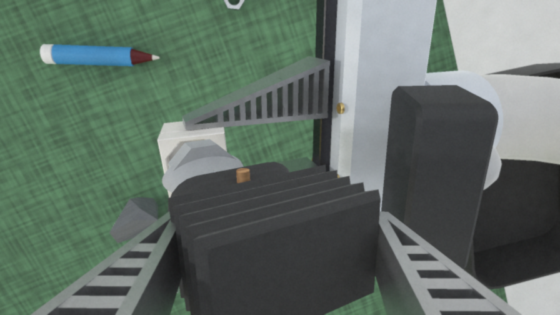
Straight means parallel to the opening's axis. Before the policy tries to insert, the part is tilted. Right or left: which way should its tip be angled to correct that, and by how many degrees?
Right, 17 degrees

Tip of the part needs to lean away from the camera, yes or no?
No

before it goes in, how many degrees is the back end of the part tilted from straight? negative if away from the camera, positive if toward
+7°

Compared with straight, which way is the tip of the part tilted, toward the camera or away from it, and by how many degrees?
Away from the camera, 7°

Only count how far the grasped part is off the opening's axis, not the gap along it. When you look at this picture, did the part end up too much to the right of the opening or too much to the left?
right

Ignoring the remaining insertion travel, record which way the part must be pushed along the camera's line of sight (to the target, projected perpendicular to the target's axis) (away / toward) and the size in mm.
Away, 5.5 mm

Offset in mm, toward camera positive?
5.5 mm
